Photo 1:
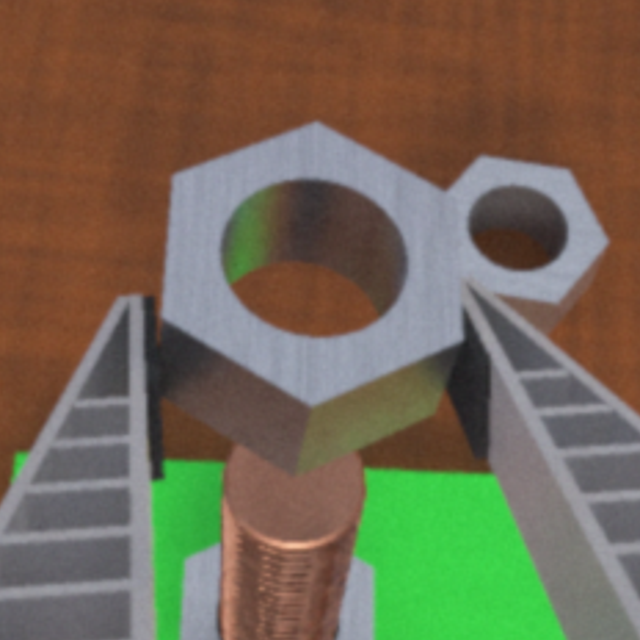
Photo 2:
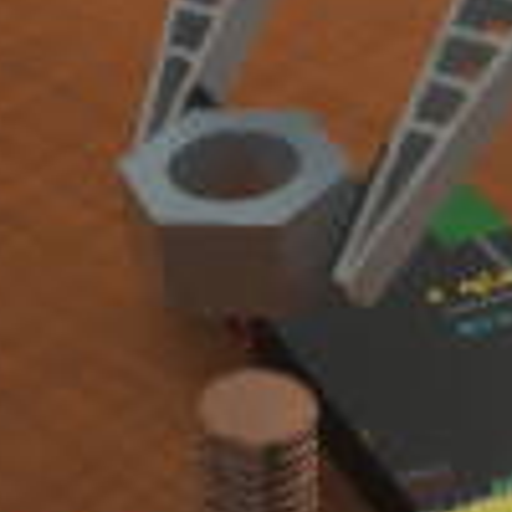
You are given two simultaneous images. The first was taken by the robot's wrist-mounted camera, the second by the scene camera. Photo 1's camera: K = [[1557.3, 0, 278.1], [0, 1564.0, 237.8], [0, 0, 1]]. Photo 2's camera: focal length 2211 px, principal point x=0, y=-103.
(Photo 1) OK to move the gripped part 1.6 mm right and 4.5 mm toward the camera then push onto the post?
Not yet. Tilt the gripped part's upper end 3 deg left and 3 deg toward the camera, pivoting on its leading end. Then make that move, and push it straight on.
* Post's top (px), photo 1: x=294, y=478
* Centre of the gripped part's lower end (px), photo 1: x=297, y=335
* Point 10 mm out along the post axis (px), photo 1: x=298, y=448
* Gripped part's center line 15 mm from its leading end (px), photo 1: x=312, y=265
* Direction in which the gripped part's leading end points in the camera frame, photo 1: [-0.10, 0.56, 0.82]
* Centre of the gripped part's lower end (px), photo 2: x=243, y=256
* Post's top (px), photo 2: x=256, y=404
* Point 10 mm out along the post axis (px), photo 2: x=256, y=355
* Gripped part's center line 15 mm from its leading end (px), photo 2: x=235, y=175
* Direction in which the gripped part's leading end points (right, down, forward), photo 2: [0.13, 0.90, 0.42]
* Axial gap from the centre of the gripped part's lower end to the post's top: 32.1 mm
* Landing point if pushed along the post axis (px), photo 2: x=245, y=421
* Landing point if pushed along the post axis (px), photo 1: x=286, y=446
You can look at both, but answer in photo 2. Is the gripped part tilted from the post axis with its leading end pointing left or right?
Right
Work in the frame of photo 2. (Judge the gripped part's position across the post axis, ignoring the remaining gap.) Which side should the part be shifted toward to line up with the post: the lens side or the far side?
the far side
